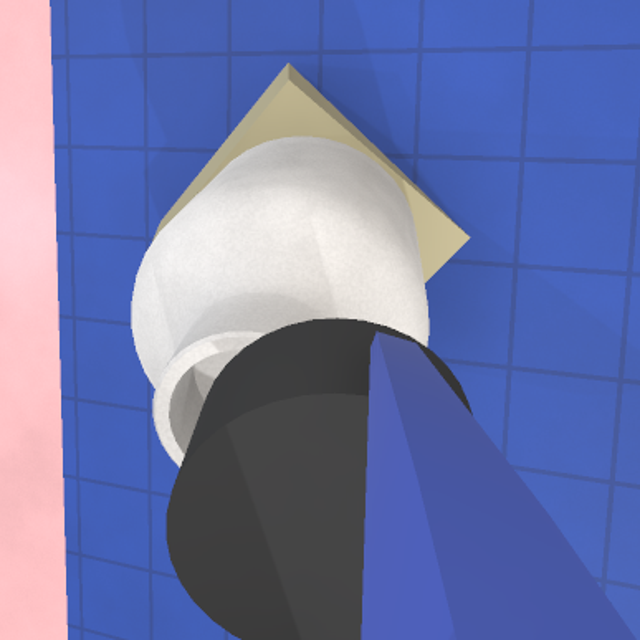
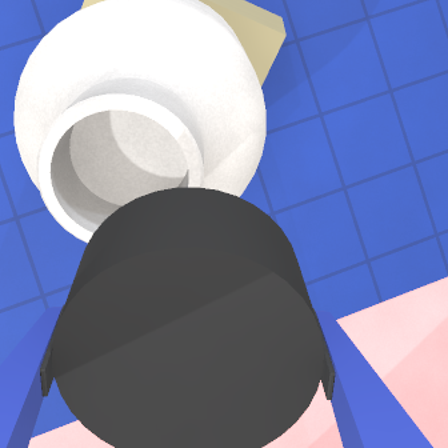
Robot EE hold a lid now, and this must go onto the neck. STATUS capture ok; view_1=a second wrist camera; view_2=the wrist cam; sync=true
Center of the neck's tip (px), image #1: (248, 421)
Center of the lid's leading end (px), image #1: (336, 440)
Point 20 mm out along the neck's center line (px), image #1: (226, 487)
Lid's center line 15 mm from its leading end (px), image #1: (335, 505)
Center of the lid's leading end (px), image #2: (189, 286)
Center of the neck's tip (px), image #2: (119, 177)
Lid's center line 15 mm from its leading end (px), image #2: (188, 337)
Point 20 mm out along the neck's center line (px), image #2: (104, 214)
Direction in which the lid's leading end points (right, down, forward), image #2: [0.00, -0.33, 0.95]
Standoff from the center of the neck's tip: 21.9 mm
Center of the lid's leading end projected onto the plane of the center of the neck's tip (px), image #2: (191, 235)
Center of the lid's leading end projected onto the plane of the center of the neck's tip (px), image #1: (344, 372)

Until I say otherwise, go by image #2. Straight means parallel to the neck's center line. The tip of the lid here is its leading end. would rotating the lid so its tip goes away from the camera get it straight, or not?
yes

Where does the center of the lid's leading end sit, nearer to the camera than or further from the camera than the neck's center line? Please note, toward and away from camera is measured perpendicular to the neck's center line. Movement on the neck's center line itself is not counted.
Further

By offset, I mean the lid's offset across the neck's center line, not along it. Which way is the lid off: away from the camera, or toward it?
away

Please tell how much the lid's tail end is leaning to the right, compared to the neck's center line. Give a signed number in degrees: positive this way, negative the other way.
1

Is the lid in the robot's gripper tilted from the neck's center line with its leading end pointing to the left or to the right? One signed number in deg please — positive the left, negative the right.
1

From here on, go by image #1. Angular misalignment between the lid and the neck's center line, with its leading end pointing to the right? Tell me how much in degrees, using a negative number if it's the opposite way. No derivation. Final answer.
-3

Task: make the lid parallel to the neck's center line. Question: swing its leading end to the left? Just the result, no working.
No
